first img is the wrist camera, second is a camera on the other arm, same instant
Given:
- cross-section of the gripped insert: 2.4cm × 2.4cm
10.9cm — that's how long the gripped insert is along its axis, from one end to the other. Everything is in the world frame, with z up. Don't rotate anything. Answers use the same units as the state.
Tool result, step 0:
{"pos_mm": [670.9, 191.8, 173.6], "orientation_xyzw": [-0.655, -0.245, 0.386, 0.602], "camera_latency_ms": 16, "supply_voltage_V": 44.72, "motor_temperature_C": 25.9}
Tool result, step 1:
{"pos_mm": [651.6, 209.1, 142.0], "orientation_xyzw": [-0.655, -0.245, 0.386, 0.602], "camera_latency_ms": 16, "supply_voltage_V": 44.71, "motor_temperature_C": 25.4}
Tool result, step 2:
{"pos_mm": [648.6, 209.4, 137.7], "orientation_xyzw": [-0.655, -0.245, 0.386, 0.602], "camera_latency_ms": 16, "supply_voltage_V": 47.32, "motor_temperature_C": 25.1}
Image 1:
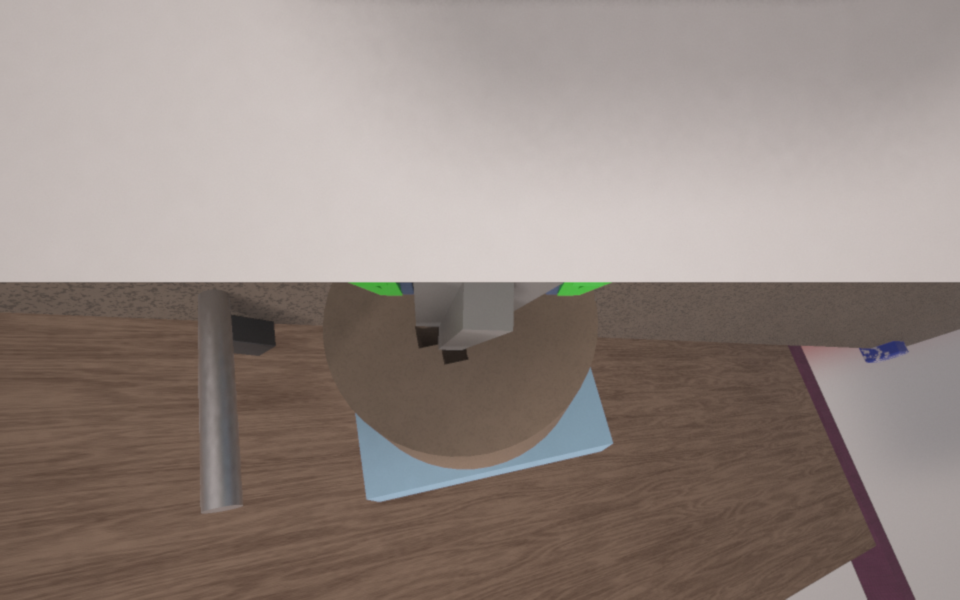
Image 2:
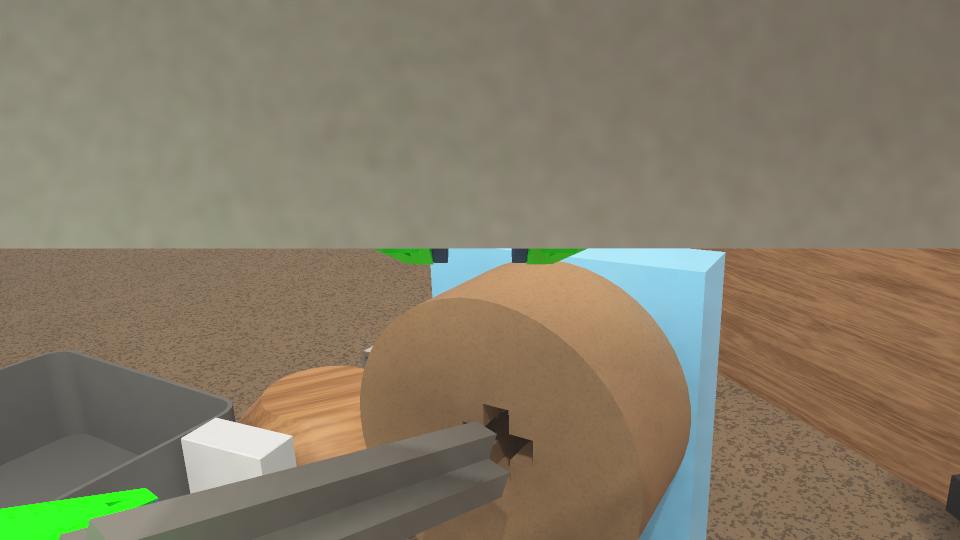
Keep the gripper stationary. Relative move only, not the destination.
[0.0, 0.0, 0.0]
